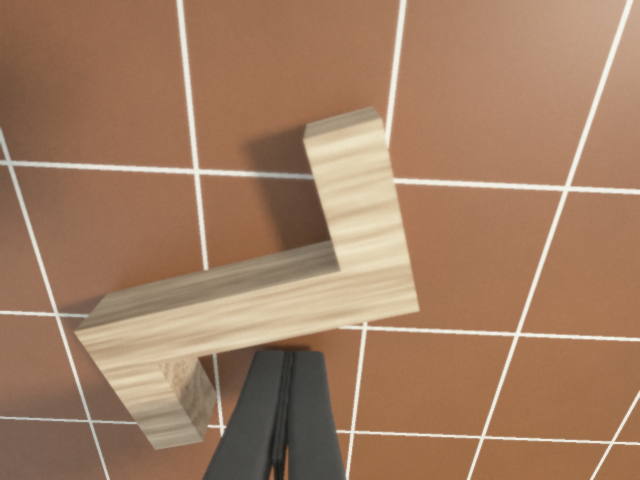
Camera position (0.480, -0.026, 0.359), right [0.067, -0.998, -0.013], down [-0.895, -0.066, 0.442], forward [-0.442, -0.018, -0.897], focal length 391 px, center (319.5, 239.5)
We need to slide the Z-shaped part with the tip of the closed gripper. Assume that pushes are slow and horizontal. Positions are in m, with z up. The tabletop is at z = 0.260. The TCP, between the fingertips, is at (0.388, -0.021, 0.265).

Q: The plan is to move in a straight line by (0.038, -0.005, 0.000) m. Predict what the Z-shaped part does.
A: It slides, and turns counterclockwise by about 5° (seen from above).

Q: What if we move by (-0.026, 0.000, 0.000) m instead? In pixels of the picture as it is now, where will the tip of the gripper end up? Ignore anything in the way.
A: (287, 421)
